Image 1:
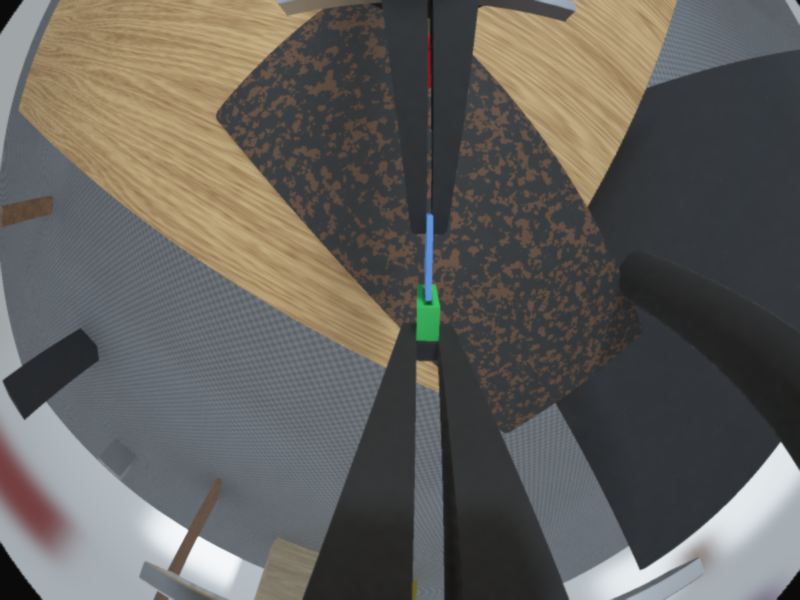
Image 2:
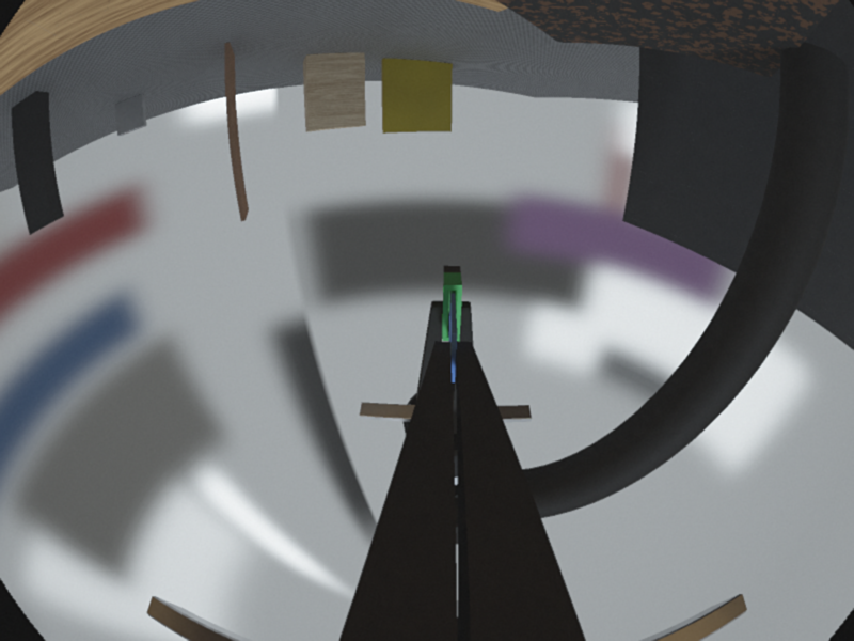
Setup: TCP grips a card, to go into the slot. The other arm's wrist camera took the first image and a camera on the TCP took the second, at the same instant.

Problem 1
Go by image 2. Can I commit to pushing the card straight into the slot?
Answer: Yes. It's lined up and straight, so slide it straight in.
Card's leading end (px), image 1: (427,291)
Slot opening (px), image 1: (427,294)
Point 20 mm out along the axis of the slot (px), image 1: (428,247)
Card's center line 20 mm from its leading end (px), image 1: (428,243)
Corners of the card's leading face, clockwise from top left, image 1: (424,283), (428,283), (431,301), (425,301)
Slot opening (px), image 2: (451,314)
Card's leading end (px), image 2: (451,316)
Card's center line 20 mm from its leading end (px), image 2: (452,341)
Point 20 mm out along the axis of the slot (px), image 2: (452,339)
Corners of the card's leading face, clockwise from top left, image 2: (450,293), (455,293), (453,337), (448,337)
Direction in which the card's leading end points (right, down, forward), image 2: [0.02, -0.50, 0.87]
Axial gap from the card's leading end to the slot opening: 1.3 mm
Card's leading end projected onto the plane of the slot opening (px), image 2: (451,314)
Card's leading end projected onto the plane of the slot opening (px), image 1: (427,294)
